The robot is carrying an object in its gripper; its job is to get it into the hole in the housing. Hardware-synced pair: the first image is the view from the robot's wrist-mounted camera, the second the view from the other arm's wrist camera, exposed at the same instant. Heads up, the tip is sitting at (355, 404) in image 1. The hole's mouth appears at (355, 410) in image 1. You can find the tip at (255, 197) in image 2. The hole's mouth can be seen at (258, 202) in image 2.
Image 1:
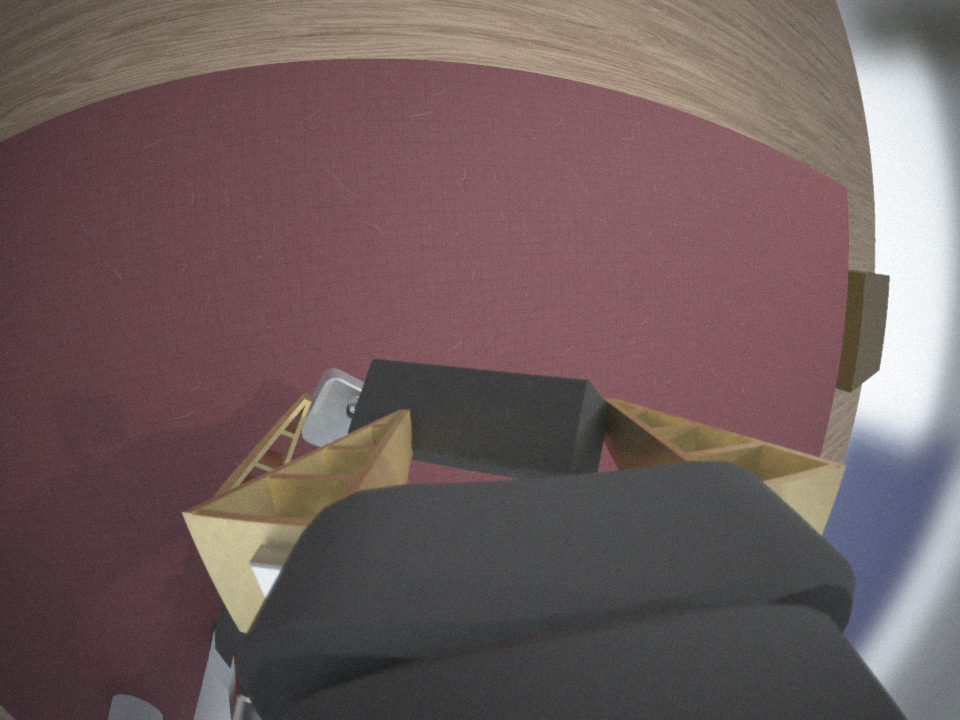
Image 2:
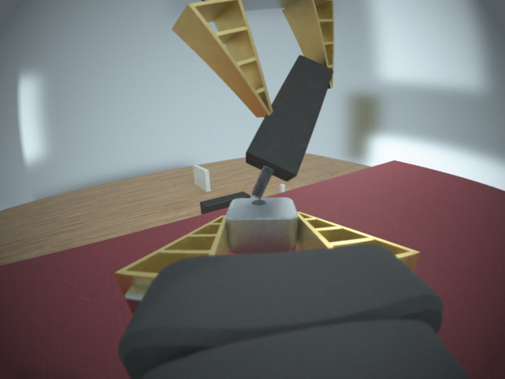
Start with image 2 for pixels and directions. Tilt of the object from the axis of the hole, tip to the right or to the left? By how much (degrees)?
left, 26 deg
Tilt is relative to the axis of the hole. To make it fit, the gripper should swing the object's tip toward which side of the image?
Right
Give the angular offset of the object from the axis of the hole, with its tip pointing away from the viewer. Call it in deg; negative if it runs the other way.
-23
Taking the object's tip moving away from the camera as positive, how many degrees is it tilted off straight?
-23°
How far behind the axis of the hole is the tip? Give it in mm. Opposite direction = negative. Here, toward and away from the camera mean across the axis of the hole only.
3
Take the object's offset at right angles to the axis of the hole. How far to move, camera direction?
3 mm toward the camera.
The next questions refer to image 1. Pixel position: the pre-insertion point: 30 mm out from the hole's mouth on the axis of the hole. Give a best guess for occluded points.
(364, 434)
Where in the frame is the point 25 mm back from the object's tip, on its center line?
(394, 411)
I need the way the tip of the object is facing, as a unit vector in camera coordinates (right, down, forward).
[-0.83, -0.04, 0.56]
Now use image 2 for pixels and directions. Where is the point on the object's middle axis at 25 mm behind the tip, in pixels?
(271, 162)
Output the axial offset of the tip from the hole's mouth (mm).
2 mm
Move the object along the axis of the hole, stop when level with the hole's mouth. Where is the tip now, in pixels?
(255, 201)
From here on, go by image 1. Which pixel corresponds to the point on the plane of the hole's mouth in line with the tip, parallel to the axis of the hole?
(354, 403)
